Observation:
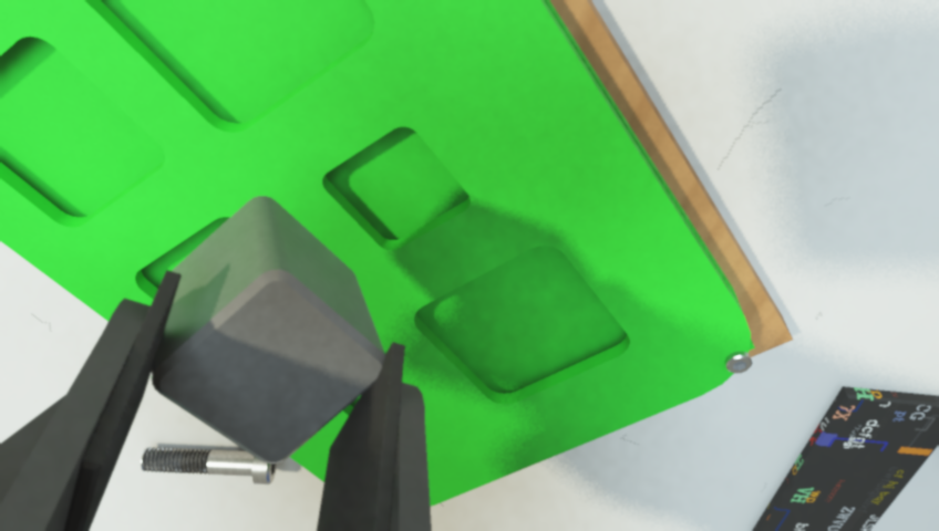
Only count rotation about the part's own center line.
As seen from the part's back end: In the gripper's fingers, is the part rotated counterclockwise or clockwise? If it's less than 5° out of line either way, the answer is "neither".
Clockwise
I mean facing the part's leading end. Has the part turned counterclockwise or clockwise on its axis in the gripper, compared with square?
Counterclockwise
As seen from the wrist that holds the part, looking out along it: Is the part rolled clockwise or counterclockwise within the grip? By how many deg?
Clockwise, 27°
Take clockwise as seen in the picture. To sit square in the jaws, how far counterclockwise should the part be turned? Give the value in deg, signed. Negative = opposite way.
+27
